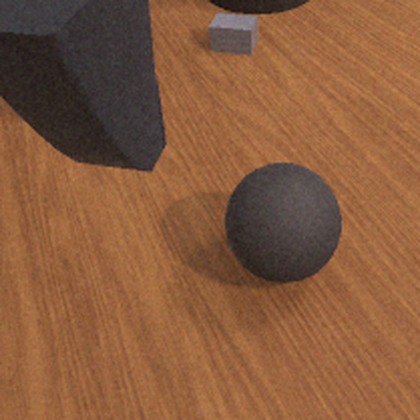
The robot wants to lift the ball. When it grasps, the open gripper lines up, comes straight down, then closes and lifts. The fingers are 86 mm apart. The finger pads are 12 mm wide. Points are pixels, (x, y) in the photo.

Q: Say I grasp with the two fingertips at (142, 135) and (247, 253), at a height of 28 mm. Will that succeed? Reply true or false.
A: false
